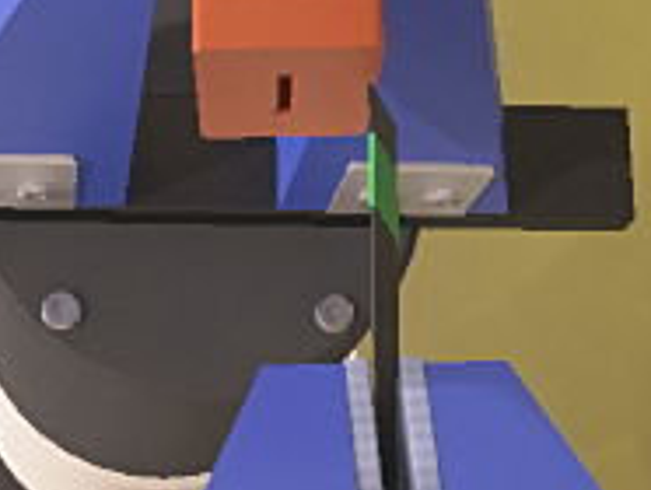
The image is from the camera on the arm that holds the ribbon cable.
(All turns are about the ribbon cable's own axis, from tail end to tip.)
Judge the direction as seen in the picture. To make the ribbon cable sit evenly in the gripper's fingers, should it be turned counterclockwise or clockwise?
clockwise
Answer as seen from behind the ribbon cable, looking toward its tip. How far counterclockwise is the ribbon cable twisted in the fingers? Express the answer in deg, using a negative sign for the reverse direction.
16
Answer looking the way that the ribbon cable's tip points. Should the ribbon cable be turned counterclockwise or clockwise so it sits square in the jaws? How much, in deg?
16° clockwise
